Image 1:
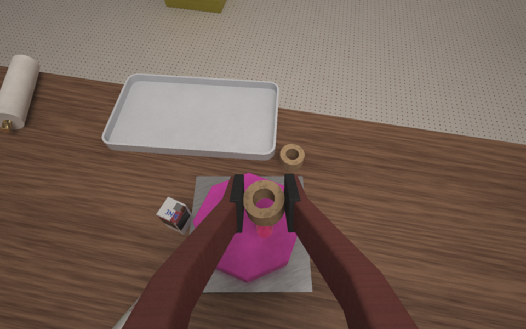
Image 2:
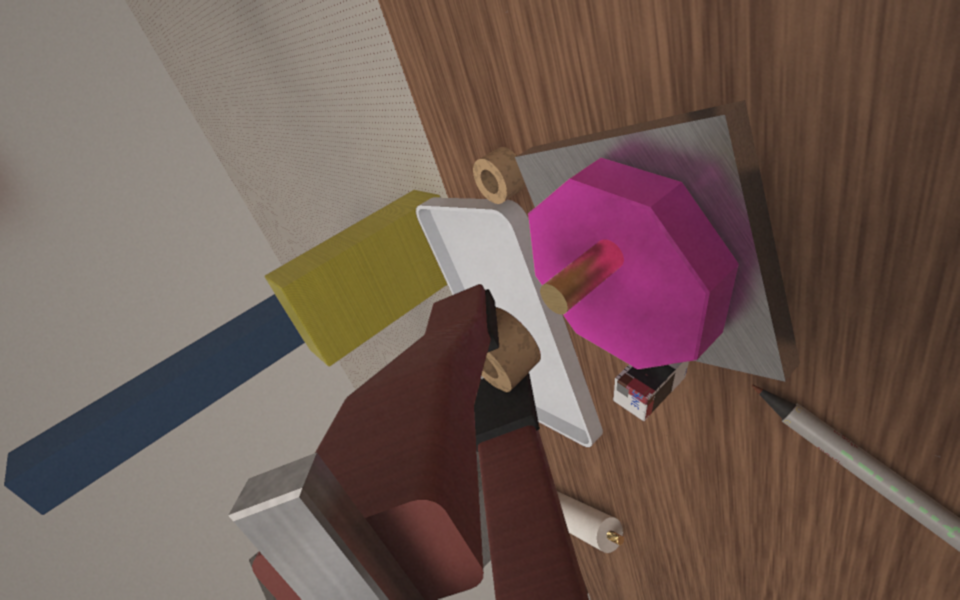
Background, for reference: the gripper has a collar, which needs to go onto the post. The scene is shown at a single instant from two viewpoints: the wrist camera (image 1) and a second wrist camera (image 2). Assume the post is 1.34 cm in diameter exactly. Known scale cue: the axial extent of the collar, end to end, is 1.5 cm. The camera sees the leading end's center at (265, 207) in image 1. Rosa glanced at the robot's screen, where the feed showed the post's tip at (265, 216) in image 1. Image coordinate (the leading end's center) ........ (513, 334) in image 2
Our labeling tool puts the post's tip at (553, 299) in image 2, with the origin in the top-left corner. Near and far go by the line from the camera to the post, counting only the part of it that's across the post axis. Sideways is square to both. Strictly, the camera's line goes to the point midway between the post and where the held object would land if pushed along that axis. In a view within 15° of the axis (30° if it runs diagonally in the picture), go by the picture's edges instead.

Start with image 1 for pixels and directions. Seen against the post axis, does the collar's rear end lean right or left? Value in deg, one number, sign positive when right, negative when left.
-5
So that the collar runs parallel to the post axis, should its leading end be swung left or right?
left
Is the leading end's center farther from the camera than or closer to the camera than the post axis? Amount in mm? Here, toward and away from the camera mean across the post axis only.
closer, 2 mm
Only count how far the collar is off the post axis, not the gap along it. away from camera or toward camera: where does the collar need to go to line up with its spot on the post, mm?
away from camera, 2 mm
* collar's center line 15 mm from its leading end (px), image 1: (263, 198)
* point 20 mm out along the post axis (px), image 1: (265, 206)
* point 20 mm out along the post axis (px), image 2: (515, 329)
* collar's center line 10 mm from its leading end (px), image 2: (493, 353)
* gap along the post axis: 23 mm
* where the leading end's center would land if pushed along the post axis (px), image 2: (556, 300)
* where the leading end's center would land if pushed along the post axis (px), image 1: (265, 219)
